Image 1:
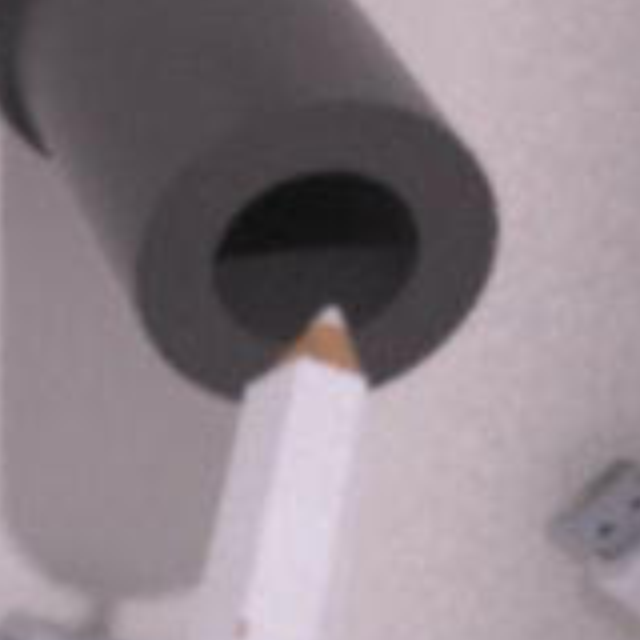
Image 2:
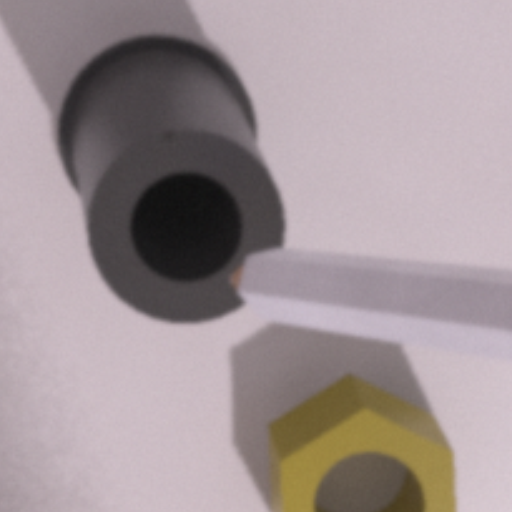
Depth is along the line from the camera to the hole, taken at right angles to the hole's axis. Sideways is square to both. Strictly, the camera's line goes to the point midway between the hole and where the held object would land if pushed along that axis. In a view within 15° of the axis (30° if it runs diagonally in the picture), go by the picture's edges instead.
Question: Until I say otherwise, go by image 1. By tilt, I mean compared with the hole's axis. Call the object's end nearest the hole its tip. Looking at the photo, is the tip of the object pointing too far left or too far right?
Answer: It's pointing too far right.

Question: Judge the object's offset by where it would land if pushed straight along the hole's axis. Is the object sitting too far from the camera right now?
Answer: No

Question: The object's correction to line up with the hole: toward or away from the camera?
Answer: Away

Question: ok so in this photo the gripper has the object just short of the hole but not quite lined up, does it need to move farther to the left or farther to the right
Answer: farther to the right
